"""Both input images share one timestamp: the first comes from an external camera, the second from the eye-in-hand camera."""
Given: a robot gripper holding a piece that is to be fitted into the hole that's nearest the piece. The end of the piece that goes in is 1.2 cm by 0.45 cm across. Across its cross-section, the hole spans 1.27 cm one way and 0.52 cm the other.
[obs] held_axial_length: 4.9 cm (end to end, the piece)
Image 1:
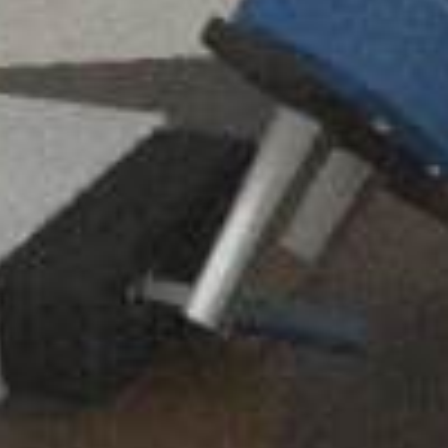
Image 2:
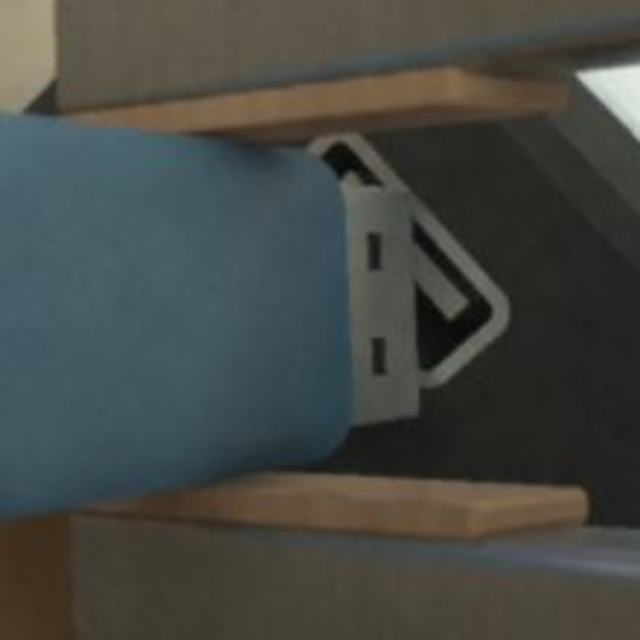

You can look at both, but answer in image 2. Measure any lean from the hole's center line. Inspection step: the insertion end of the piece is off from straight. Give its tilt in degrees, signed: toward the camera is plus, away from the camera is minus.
2°
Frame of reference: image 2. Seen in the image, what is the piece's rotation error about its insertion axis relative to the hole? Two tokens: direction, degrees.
clockwise 40
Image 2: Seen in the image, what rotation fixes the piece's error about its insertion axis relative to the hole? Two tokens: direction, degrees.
anticlockwise 40
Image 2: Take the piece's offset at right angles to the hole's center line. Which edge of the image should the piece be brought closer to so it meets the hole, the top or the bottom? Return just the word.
top
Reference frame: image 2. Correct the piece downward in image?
No
